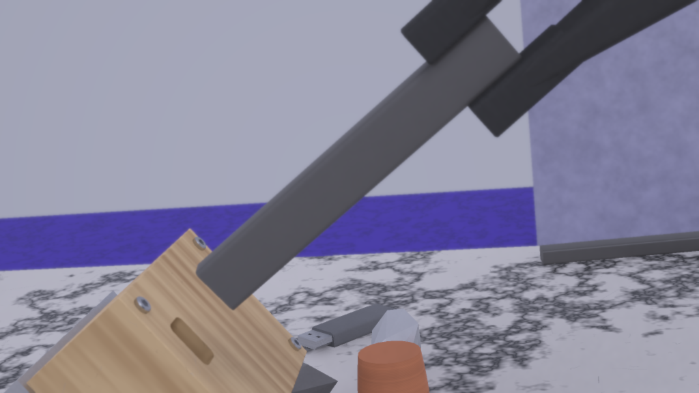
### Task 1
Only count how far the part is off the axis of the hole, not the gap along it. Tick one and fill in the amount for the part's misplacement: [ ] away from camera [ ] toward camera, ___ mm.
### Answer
Toward camera, 19.9 mm

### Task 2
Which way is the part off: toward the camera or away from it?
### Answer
Toward the camera, 19.9 mm.

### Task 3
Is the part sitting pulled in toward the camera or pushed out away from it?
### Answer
Pulled in toward the camera, 19.9 mm.

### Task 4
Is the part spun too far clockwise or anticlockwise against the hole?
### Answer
anticlockwise

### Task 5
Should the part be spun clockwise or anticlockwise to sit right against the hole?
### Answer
clockwise

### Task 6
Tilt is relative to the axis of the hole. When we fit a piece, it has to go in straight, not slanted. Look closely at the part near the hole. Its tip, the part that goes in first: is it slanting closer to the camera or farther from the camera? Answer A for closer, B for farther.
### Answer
A

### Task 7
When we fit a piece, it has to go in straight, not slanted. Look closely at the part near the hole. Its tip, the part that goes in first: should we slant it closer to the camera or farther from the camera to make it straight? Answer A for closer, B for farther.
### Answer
B
